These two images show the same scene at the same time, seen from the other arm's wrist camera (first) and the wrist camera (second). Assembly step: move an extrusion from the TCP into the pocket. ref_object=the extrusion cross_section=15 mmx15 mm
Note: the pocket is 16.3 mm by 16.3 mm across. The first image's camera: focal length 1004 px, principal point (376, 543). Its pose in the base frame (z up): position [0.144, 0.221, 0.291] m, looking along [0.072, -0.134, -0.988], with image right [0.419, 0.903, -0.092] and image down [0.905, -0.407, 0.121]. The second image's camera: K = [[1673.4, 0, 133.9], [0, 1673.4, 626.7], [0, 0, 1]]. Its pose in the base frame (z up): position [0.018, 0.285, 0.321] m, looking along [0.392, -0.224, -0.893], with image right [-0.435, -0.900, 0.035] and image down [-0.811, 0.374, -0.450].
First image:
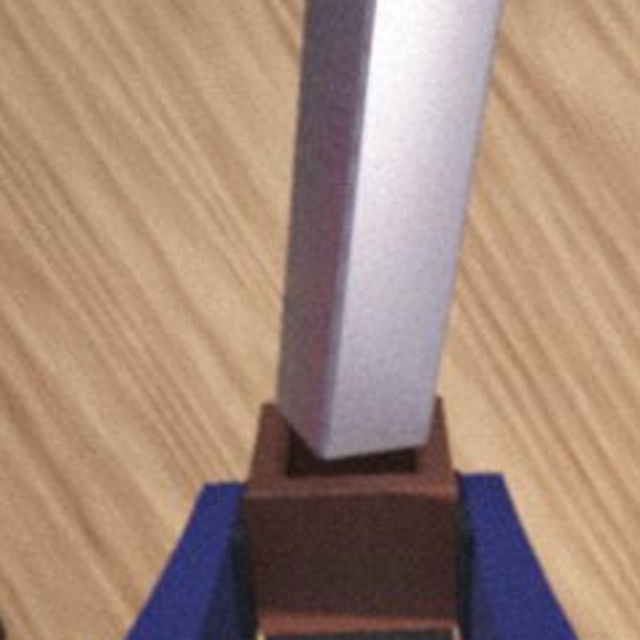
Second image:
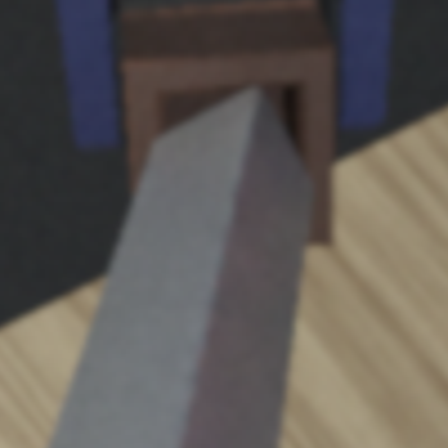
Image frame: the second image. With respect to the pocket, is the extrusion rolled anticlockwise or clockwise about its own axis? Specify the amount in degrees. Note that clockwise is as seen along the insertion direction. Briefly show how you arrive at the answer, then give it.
Across its leading end, its midline runs from (181, 194) to (288, 138)
Matched to the pocket, that would run from (173, 168) to (295, 166)
So it's rolled about 27° anticlockwise
Answer: Anticlockwise, 27°
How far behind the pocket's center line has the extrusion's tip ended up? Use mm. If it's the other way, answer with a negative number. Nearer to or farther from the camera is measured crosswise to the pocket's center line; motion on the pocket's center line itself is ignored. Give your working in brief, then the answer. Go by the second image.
The second image: leading end at (234, 167), pocket at (232, 158)
The first image: leading end at (350, 422), pocket at (351, 440)
Let g be the gap along the axis, d the offset away from the second image's camera, and s the offset to the right in the second image
s ≈ 0.0 mm
In the second image it looks 1.0 mm out along the axis: 0.36 g + 0.93 d = 1.0
In the first image it looks 2.3 mm out along the axis: 0.88 g + 0.47 d - 0.05 s = 2.3
Solving: g = 2.6 mm, d = 0.1 mm
Answer: 0.1
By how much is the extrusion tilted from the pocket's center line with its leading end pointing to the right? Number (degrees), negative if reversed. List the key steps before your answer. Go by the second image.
Leading end at (234, 167)
50 mm back along its center line: (189, 356)
If it were straight, that would be at (270, 355)
The difference has a component of 80.2 px to the left
At about 10.26 px/mm, that's 80.2 / 10.26 = 7.8 mm
Its back end leans asin(7.8 / 50) = 9° that way, so its leading end points to the right
Answer: 9
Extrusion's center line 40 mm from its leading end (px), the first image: (392, 79)
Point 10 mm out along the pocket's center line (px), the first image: (347, 367)
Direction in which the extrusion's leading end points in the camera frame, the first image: [-0.12, 0.82, 0.56]
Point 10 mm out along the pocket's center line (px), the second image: (238, 189)
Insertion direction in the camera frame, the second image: [-0.02, -0.59, 0.81]
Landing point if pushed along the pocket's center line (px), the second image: (232, 159)
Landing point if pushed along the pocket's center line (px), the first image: (351, 440)
